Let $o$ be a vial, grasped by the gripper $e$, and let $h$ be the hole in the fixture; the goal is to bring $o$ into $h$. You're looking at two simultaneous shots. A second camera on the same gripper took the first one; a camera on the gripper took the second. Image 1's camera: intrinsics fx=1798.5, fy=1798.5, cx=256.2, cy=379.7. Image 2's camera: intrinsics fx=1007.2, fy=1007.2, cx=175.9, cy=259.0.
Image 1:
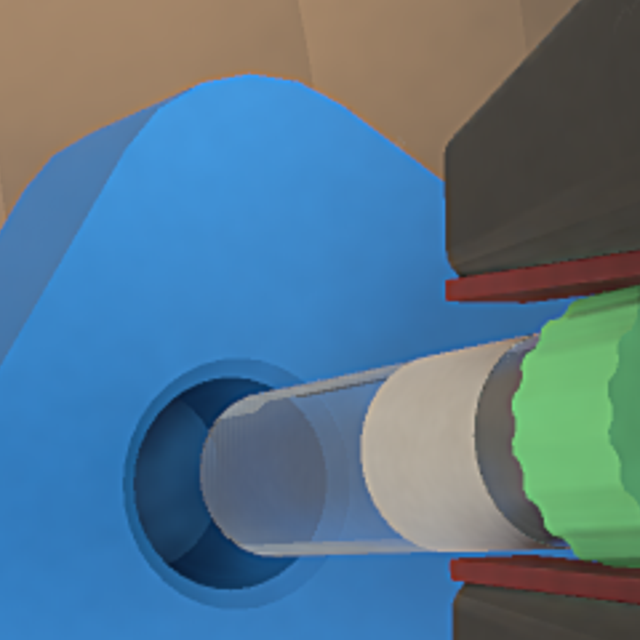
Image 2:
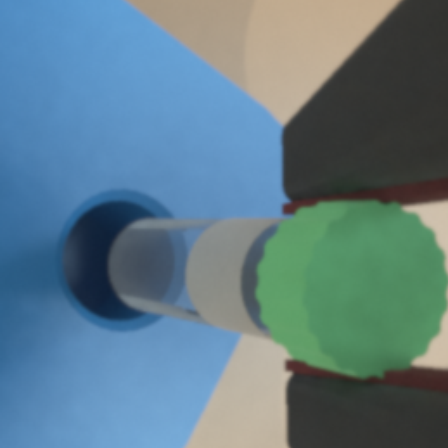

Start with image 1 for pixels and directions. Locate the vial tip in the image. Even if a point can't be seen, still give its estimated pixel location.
[267, 475]
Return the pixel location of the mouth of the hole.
[240, 483]
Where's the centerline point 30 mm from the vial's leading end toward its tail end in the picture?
[569, 438]
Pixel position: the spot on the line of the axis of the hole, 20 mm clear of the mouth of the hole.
[401, 491]
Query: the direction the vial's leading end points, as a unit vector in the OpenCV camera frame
[-0.45, 0.10, 0.89]
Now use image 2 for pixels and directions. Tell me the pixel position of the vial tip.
[149, 264]
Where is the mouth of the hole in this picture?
[124, 260]
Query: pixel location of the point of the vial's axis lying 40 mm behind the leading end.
[373, 289]
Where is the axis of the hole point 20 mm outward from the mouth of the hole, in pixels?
[207, 253]
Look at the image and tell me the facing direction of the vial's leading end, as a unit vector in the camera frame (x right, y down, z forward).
[-0.41, -0.04, 0.91]
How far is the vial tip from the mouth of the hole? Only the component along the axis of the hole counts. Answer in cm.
0.53 cm
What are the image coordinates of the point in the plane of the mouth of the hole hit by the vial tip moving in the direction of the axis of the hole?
[129, 266]
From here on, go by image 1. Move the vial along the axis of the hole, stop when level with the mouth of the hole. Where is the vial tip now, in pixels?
[230, 473]
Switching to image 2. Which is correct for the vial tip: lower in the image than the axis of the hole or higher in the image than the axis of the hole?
Lower
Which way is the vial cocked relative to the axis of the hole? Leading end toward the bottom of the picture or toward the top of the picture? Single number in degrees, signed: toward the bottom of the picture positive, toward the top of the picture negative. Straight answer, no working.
-4
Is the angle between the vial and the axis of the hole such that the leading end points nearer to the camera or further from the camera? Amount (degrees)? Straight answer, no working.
Further, 1°
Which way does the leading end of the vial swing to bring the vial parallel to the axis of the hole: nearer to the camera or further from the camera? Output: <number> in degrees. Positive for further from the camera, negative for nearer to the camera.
-1
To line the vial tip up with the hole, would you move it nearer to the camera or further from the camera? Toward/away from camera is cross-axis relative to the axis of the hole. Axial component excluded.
Nearer
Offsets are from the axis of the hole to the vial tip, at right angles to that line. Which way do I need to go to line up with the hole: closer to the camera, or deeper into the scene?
Closer to the camera.
